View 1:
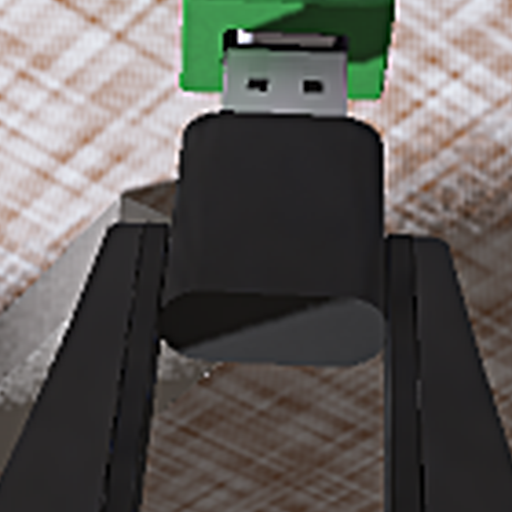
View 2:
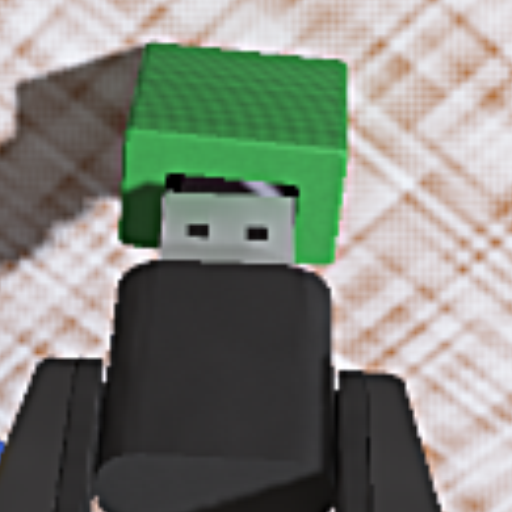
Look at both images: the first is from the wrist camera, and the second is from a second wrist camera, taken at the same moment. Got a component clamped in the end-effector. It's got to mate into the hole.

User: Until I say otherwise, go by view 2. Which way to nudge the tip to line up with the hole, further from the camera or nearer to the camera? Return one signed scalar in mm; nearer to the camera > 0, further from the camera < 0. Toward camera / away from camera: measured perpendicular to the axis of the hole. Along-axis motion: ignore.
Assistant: 0

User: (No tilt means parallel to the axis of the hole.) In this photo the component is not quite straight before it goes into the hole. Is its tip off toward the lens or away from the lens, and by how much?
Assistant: Toward the lens, 5°

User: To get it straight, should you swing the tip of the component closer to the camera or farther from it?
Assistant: farther

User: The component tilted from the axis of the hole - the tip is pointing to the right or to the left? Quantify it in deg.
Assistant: left, 3 deg

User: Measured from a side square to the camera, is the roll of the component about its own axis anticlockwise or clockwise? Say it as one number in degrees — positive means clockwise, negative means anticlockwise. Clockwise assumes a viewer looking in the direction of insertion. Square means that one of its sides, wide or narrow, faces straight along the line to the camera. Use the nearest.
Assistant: 0
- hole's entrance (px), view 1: [285, 51]
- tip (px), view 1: [286, 67]
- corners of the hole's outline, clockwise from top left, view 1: [224, 29], [350, 35], [345, 72], [221, 66]
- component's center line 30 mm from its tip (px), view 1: [275, 285]
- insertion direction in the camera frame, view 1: [0.02, -0.61, 0.79]
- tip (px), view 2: [228, 211]
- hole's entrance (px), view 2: [230, 201]
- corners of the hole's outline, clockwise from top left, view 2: [165, 172], [299, 185], [294, 230], [162, 216]
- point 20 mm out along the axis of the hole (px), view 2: [214, 332]
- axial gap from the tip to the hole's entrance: 2 mm
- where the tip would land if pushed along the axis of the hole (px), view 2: [230, 199]
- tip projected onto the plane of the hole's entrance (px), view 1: [286, 52]

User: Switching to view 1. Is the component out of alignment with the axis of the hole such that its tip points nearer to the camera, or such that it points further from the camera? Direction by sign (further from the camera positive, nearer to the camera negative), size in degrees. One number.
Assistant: +5

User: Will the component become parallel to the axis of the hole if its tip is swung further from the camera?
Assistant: no
